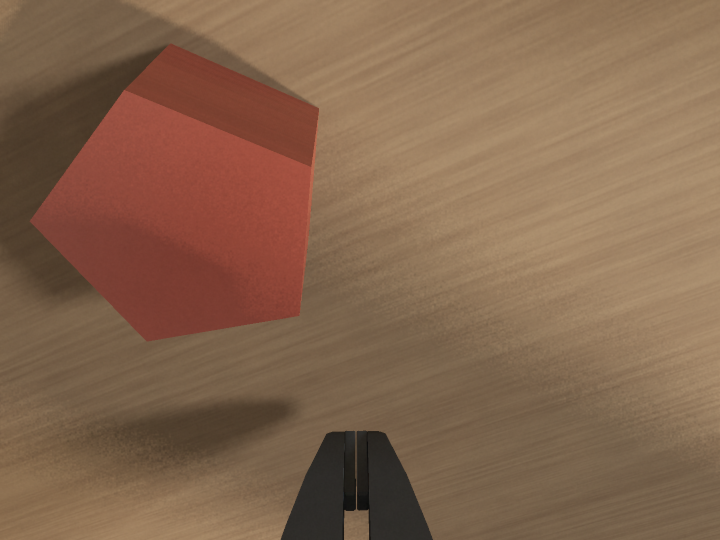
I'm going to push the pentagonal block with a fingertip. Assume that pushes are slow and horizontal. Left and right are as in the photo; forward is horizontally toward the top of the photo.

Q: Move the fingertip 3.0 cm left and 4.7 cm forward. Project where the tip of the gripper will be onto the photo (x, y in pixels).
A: [185, 258]

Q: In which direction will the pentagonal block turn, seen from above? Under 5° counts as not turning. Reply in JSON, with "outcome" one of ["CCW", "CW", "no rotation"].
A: {"outcome": "CW"}

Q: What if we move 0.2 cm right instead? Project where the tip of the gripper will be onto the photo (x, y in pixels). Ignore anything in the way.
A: [366, 438]

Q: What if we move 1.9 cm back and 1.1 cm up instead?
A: [356, 534]
